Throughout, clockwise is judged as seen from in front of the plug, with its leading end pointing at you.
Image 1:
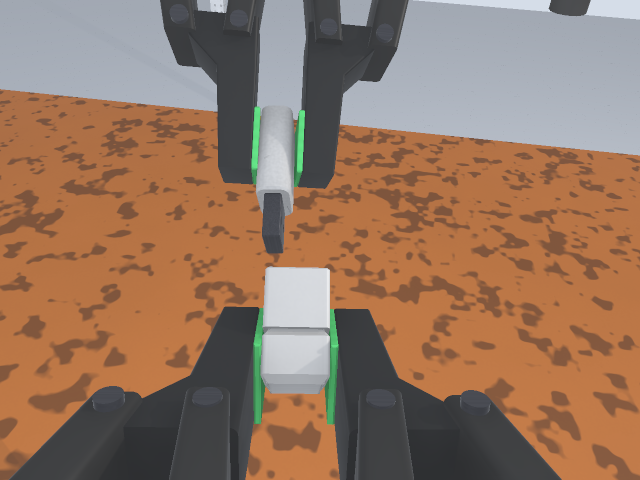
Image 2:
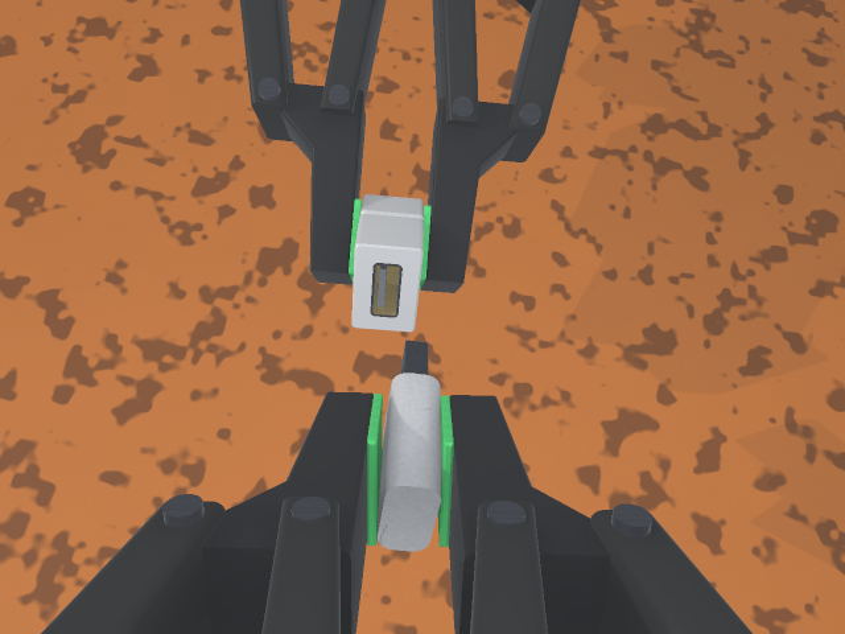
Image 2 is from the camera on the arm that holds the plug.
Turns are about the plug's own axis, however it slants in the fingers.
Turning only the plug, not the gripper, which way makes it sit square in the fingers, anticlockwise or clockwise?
Clockwise
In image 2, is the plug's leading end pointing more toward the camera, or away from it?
Away
